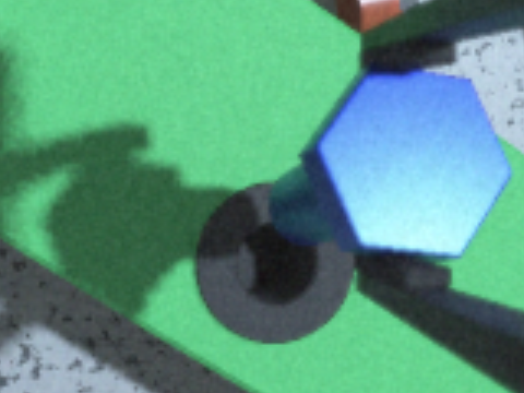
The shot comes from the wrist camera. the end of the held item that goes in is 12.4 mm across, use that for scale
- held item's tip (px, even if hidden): (306, 206)
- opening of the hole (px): (277, 263)
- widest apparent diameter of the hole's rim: 81 px
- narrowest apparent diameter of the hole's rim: 78 px
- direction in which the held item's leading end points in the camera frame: [-0.21, 0.16, 0.96]
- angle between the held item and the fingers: 9.7°
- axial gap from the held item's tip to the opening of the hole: 22 mm
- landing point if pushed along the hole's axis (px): (272, 199)
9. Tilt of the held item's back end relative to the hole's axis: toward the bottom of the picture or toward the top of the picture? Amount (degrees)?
up, 9.7°
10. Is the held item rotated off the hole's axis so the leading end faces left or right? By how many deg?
left, 0.4°
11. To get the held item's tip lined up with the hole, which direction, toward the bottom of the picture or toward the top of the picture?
down
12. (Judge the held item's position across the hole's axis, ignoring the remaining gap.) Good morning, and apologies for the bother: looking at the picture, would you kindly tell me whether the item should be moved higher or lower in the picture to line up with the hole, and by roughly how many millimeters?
Lower, by 11 mm
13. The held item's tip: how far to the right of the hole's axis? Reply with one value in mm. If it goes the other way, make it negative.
-1
